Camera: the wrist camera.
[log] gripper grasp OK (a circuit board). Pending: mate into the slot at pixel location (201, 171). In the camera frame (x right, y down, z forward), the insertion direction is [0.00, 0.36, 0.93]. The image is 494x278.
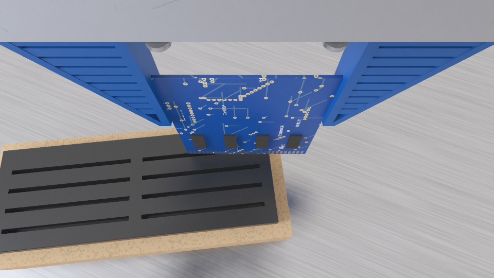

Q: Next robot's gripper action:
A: Twist the circuit board 6° counterclockwise, as seen from its back end. Shift the circuit board 23.9 mm left and 3.2 mm toward the camera. Then push it straight in.
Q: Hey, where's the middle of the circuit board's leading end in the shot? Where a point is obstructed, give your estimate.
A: (246, 152)
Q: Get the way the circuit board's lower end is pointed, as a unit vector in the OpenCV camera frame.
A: [0.00, 0.39, 0.92]
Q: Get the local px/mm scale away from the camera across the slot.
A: 1.9
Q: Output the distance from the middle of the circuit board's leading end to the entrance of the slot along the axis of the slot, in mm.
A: 2.7 mm
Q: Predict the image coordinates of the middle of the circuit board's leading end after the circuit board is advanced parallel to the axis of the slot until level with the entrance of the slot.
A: (246, 154)
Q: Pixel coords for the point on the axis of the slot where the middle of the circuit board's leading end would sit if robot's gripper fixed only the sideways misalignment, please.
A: (200, 170)
